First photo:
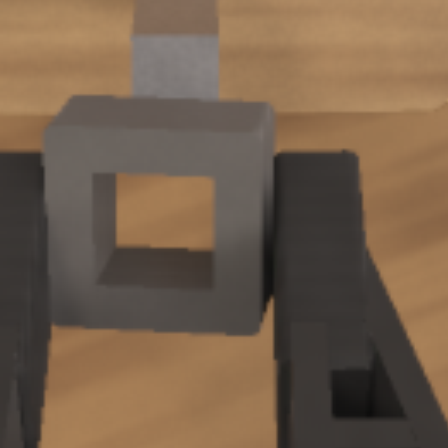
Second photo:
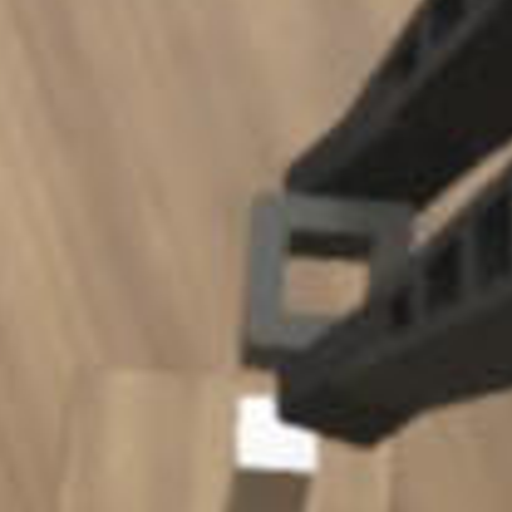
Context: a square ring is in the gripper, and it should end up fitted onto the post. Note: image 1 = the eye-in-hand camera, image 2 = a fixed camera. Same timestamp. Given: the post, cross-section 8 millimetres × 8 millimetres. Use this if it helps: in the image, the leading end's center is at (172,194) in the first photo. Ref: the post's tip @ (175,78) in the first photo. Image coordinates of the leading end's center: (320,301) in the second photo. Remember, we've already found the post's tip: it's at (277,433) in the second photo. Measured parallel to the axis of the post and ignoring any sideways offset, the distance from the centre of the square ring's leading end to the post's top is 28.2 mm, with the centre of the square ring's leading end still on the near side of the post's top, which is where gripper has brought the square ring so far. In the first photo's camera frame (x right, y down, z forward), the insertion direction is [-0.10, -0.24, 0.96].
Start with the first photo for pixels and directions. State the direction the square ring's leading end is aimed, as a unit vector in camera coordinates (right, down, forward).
[0.07, -0.27, 0.96]
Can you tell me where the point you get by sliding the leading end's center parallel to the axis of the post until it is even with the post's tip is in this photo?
(175,96)
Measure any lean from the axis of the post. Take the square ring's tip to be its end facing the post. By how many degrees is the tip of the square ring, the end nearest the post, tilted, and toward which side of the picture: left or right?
10° to the right
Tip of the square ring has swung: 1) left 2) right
2
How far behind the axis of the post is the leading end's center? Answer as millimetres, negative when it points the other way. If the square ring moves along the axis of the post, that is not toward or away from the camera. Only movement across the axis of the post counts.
1.8
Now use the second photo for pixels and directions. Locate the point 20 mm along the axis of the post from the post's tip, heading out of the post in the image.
(295,340)
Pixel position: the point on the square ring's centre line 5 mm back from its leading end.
(326,284)
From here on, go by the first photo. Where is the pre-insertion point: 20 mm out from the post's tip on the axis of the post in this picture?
(173,141)
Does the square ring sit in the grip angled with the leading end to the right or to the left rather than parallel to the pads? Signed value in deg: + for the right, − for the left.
9
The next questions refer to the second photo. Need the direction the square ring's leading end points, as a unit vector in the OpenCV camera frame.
[-0.05, 0.29, 0.95]
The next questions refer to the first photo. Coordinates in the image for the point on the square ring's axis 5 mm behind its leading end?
(160,217)
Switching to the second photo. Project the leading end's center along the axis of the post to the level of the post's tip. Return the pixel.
(294,435)
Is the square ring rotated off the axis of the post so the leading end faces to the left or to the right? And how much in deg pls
left, 3°
